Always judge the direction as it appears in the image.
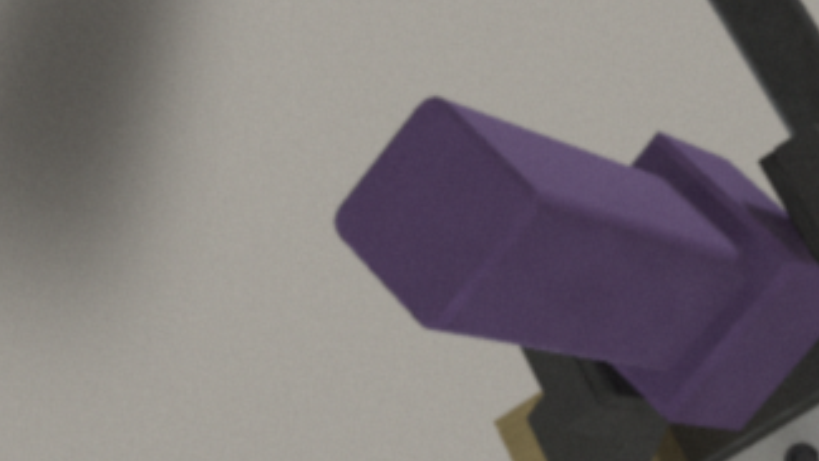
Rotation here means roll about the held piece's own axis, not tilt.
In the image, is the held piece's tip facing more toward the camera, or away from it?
toward
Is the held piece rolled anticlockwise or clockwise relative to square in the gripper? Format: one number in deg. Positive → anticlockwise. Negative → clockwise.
+17.5
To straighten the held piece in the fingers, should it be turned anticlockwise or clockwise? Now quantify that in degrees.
17.5 degrees clockwise
